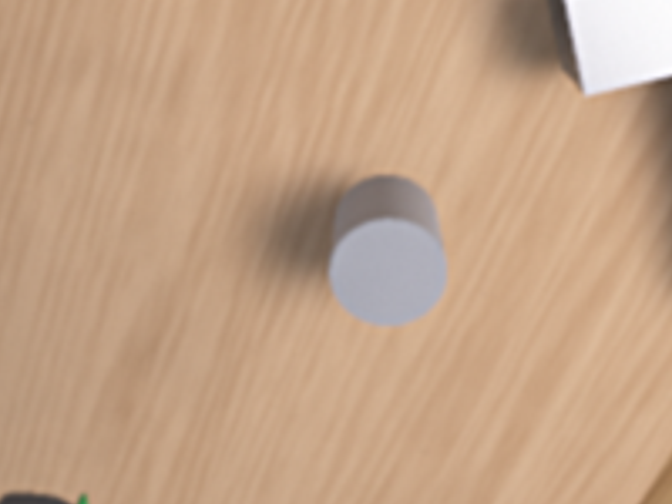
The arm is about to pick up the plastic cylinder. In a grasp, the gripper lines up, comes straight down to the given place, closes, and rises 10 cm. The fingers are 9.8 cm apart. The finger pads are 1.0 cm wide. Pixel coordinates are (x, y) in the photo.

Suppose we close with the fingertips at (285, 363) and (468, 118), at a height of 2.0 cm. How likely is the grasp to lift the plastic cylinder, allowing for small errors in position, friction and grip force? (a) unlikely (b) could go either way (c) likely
c
